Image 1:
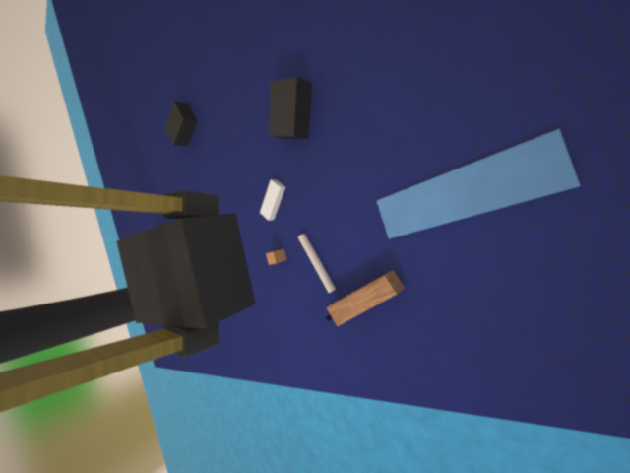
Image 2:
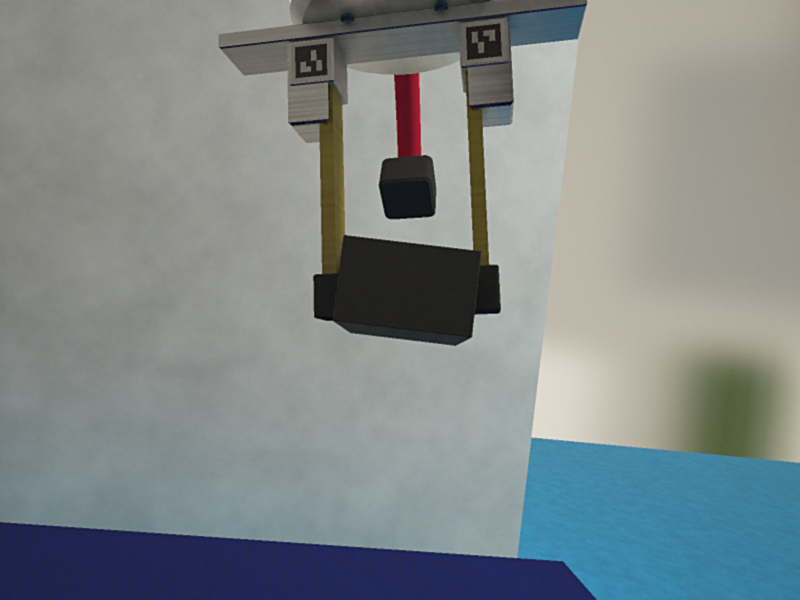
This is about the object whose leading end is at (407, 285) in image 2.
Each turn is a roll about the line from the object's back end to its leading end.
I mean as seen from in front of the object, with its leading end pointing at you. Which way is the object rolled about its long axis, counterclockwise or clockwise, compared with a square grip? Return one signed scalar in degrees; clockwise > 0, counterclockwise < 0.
+9
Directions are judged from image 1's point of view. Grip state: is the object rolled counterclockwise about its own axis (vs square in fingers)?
yes
